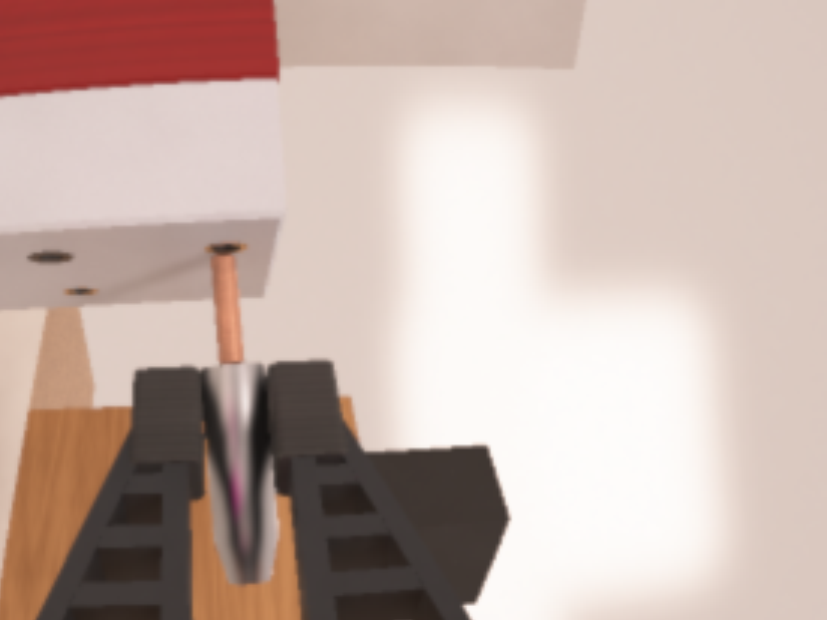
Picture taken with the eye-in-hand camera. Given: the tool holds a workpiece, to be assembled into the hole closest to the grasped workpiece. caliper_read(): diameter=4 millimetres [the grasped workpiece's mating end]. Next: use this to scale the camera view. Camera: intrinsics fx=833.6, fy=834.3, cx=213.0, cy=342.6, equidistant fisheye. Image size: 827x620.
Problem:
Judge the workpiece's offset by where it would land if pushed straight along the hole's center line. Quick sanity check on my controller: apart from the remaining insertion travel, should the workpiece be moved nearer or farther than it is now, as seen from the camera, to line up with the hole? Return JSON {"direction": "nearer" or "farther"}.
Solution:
{"direction": "nearer"}
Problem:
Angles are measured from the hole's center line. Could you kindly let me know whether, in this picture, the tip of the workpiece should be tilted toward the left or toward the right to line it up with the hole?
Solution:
The tip should be tilted toward the right.
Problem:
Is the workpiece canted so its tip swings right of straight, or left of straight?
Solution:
Left
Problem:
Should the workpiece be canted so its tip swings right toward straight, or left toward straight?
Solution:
Right
